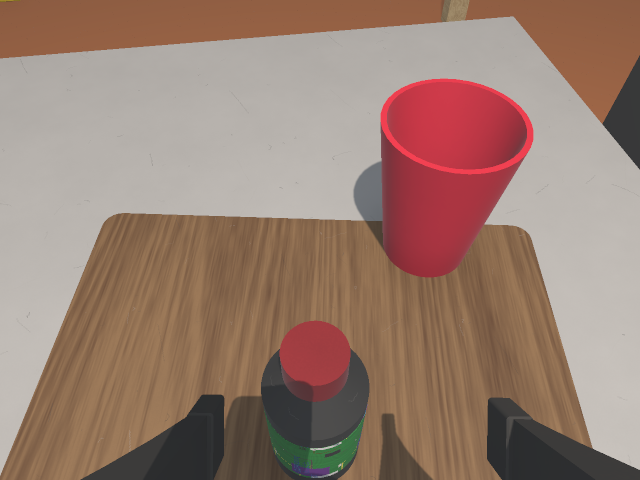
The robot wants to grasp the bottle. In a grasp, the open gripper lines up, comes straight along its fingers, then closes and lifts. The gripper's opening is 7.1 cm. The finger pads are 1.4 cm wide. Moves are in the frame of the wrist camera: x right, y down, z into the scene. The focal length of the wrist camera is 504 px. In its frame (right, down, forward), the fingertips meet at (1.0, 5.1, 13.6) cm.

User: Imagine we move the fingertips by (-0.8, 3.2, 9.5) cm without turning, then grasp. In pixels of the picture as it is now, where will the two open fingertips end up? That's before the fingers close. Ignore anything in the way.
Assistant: (246, 420) and (401, 421)

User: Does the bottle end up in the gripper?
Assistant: Yes.

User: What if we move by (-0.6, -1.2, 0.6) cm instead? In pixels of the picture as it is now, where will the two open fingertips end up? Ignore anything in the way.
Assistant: (208, 374) and (459, 377)
